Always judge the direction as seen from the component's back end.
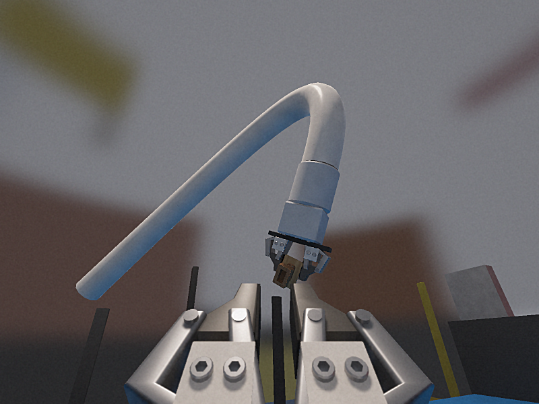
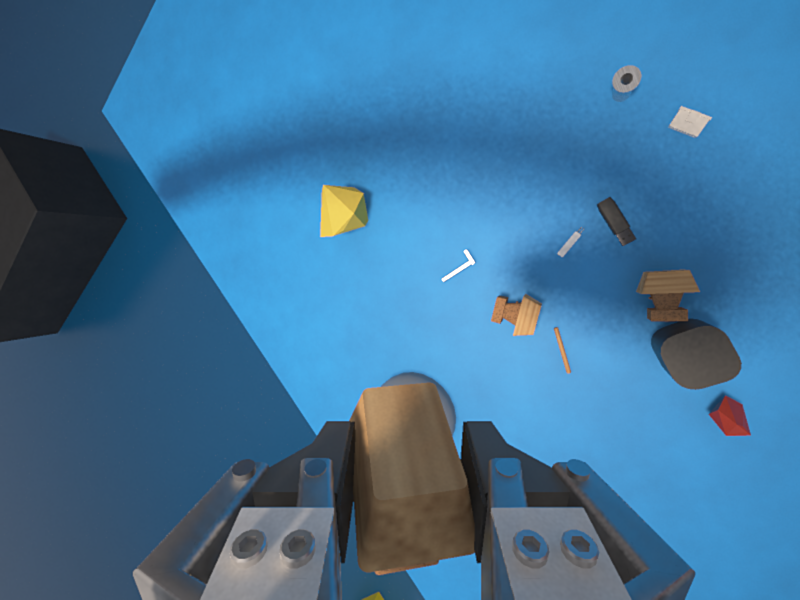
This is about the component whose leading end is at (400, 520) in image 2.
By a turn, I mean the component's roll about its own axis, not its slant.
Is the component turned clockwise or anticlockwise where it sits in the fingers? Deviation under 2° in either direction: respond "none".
anticlockwise
